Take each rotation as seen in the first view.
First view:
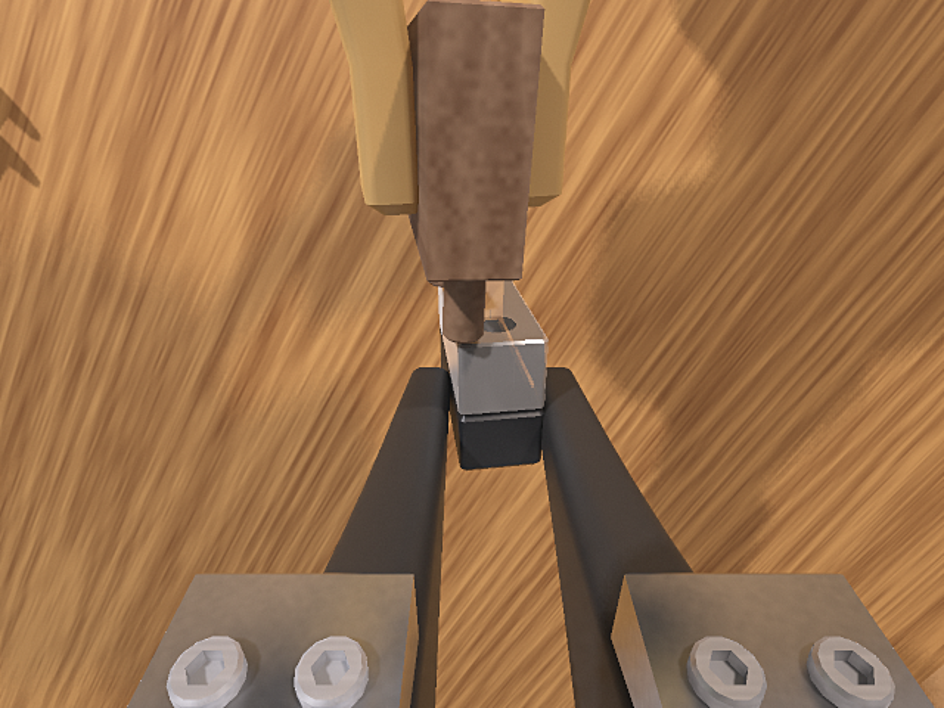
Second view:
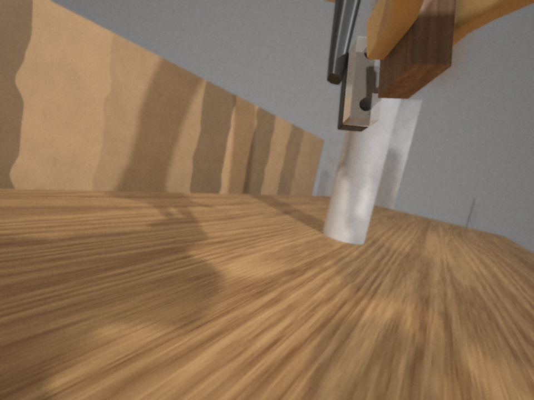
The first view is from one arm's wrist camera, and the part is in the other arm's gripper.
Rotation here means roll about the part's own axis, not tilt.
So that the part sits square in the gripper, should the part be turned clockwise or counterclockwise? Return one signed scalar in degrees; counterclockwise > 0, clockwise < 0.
+3
